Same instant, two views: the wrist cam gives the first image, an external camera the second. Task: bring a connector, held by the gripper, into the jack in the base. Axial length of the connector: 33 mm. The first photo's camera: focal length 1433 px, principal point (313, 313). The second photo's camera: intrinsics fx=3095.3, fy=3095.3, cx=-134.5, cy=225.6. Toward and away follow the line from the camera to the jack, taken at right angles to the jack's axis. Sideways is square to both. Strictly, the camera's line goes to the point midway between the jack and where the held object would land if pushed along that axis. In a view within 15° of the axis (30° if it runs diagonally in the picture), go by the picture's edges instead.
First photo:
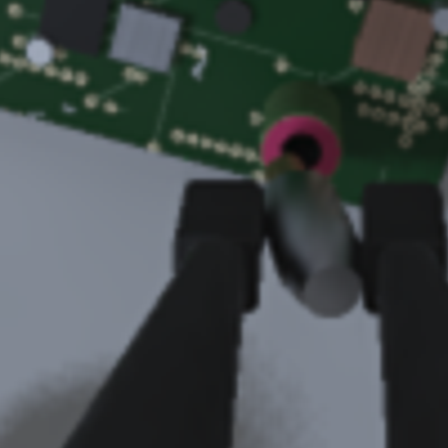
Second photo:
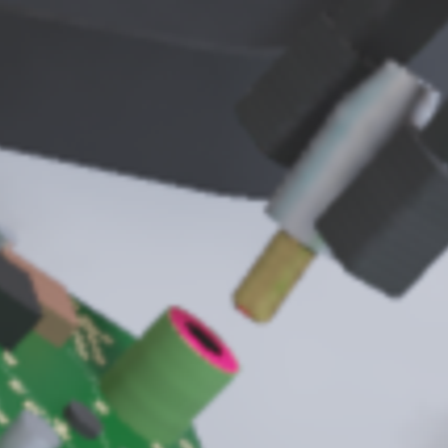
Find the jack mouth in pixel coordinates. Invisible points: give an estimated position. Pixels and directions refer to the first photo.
(300, 152)

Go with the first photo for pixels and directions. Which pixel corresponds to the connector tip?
(283, 171)

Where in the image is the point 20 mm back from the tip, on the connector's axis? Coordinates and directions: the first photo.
(311, 239)

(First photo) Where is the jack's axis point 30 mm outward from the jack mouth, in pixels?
(297, 256)

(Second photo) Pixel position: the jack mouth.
(203, 339)

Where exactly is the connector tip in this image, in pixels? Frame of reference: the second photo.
(246, 314)

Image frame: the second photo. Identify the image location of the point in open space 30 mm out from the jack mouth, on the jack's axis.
(379, 152)

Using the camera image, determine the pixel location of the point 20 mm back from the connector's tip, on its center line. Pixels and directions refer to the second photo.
(347, 171)

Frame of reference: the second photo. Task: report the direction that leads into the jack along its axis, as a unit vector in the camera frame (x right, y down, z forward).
[-0.62, 0.71, 0.32]

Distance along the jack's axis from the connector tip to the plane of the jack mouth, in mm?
6 mm

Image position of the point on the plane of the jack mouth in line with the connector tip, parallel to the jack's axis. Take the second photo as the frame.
(211, 351)

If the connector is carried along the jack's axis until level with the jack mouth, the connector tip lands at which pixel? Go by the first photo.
(284, 152)

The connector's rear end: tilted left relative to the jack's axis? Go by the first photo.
no

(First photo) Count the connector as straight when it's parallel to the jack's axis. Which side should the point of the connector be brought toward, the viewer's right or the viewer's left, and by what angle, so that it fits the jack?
The viewer's right, 11°

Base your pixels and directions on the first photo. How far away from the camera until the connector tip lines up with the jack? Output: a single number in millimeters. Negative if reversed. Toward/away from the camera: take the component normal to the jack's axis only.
0
